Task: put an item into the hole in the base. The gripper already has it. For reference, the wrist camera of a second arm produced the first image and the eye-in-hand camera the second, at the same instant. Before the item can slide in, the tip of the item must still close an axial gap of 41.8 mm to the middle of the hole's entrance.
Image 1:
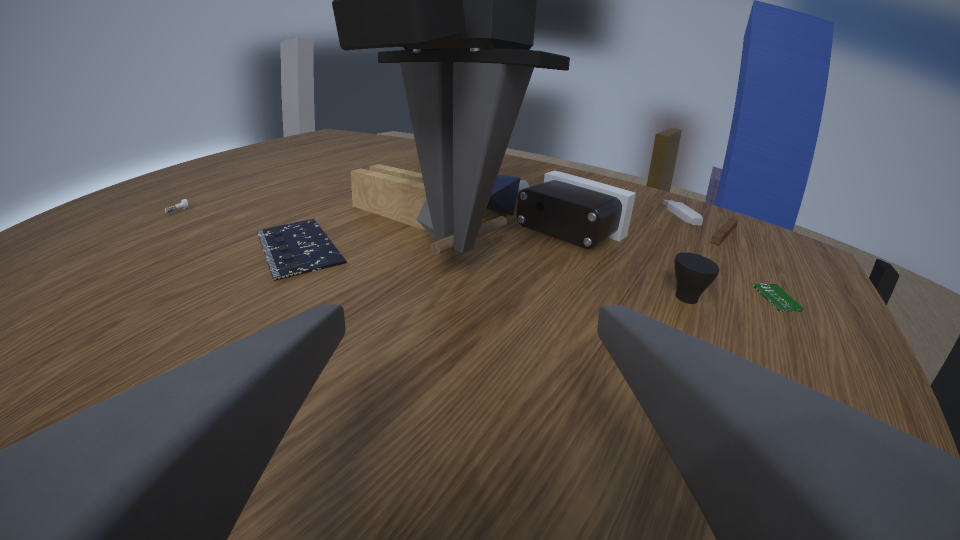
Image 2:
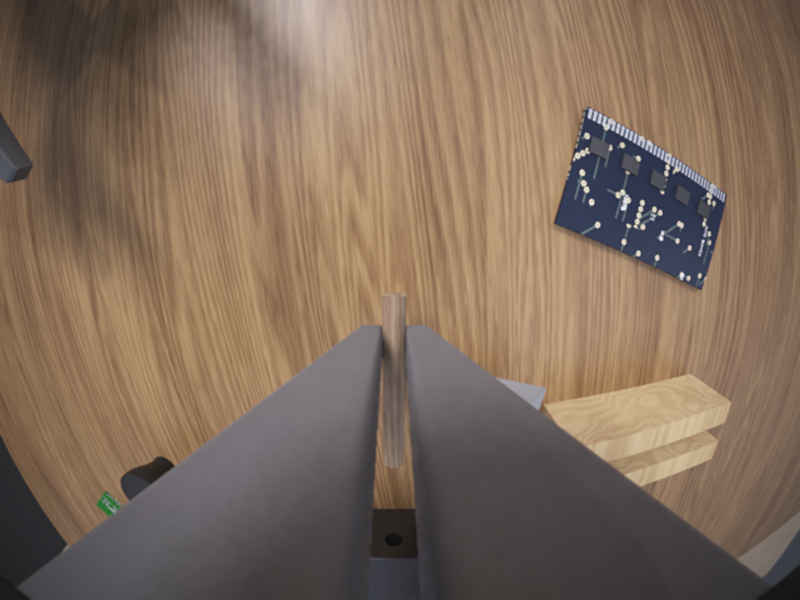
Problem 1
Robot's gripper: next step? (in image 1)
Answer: It's lined up and straight, so push it straight in.
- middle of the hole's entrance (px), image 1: [539, 207]
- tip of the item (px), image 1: [502, 221]
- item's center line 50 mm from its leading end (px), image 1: [442, 245]
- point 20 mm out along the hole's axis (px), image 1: [523, 213]
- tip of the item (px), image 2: [393, 461]
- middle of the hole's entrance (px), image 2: [393, 539]
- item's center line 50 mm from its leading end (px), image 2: [394, 312]
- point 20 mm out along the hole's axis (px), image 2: [393, 506]
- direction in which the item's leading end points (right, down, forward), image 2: [-0.01, 0.97, 0.25]
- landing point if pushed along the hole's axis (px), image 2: [393, 540]
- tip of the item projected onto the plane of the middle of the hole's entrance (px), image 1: [540, 206]
